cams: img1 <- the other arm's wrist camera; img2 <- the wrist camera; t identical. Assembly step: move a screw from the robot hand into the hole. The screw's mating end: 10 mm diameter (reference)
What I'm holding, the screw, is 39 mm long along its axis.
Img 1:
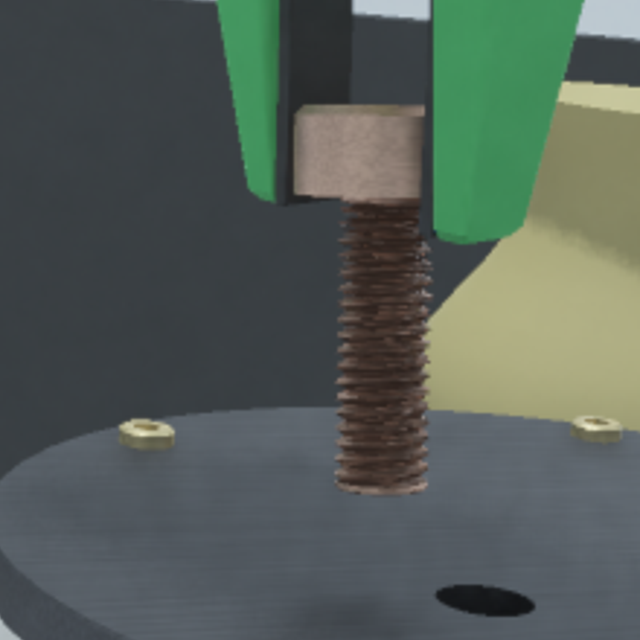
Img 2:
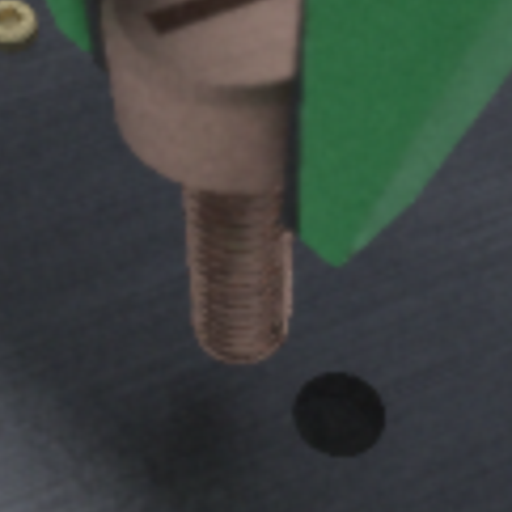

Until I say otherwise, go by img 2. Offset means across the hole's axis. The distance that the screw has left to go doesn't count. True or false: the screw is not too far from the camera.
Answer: False

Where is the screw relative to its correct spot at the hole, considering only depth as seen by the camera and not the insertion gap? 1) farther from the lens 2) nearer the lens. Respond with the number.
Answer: 1

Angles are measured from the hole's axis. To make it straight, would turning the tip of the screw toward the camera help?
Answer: No

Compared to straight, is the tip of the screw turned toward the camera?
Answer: Yes

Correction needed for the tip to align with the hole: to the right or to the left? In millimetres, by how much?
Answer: Right, 12.7 mm

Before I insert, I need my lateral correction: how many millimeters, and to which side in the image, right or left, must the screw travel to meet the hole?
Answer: 12.7 mm, right

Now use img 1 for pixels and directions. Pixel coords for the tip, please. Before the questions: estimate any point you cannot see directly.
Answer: x=381, y=488

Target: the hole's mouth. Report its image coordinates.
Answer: x=485, y=600

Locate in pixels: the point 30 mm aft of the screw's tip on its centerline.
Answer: x=386, y=197

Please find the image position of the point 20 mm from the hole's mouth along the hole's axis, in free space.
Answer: x=508, y=411

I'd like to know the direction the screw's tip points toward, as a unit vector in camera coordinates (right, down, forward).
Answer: [-0.01, 0.98, 0.18]

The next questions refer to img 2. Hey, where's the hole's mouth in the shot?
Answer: x=339, y=414

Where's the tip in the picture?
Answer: x=240, y=326

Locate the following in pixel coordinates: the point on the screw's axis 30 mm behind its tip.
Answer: x=238, y=99

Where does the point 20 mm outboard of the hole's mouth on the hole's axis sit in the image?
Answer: x=376, y=323

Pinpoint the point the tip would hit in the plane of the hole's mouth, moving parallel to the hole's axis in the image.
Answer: x=234, y=368

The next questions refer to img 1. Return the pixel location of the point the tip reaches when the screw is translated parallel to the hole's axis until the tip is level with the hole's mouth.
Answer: x=371, y=574
